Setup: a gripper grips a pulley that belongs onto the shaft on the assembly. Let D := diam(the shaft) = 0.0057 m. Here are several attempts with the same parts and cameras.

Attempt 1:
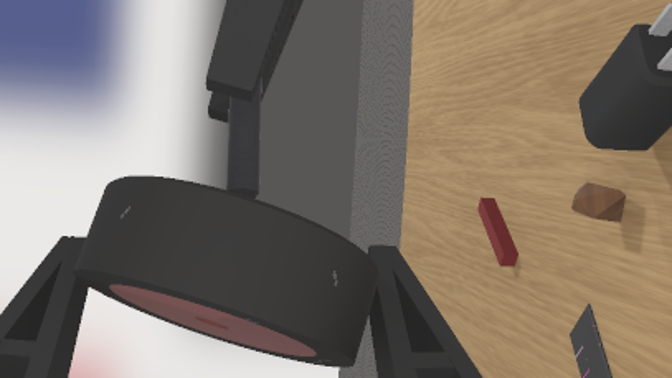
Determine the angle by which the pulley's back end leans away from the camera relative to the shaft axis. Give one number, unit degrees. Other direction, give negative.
0

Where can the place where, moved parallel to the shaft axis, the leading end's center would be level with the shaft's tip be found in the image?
(242, 196)

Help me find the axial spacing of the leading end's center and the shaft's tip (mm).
6.7 mm

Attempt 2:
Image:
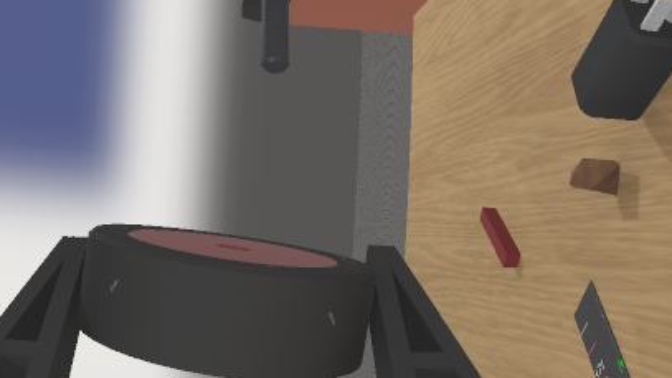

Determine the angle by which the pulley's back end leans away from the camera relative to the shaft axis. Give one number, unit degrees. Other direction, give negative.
25

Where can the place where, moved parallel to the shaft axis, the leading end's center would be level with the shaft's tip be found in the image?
(239, 52)

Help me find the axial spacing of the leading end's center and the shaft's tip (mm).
38.5 mm

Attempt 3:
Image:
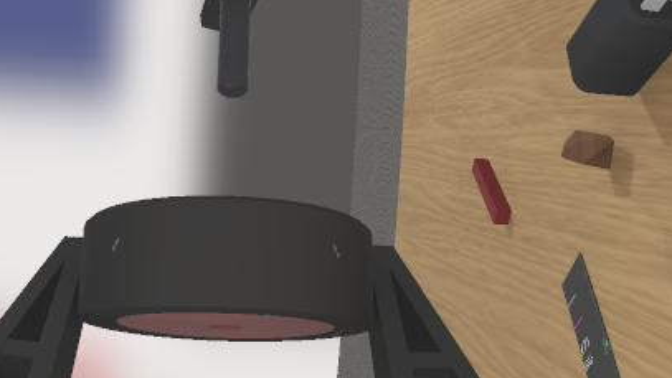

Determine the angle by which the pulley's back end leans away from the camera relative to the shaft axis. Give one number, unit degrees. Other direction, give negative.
0

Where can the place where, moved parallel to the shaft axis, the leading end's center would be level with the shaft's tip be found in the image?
(232, 92)

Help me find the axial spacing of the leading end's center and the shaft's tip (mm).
25.7 mm

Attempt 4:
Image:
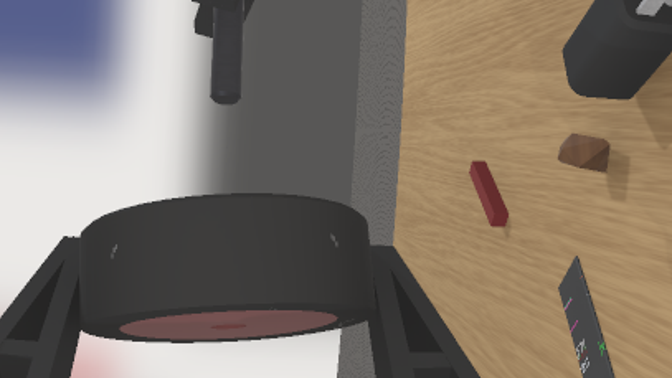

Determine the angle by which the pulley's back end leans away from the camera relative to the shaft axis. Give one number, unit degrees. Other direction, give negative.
-1

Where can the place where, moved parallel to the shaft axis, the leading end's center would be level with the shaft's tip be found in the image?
(228, 97)

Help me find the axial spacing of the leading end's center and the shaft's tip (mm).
24.7 mm

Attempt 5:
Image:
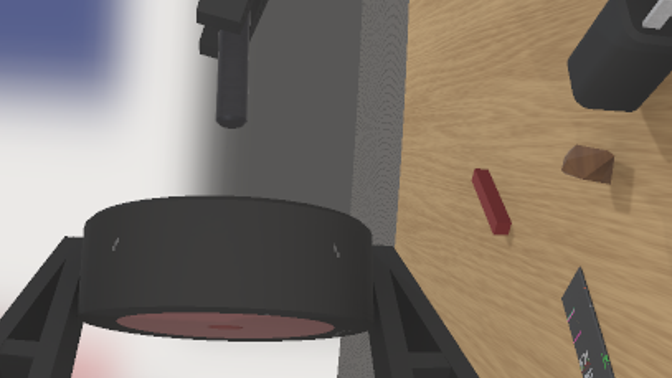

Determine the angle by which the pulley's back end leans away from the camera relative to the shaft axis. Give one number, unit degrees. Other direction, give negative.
0

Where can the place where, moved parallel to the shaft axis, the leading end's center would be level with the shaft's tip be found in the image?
(231, 121)

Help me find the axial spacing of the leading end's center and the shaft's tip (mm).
20.2 mm

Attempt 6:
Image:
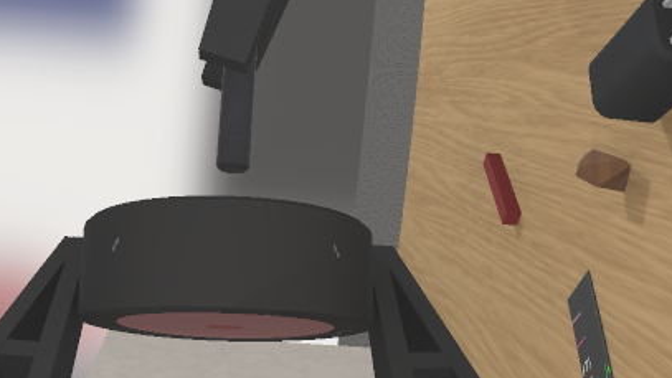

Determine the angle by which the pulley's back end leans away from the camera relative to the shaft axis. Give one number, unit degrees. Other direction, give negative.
-4

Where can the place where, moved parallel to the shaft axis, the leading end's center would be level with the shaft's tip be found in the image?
(232, 174)

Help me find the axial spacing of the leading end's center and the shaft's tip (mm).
10.2 mm
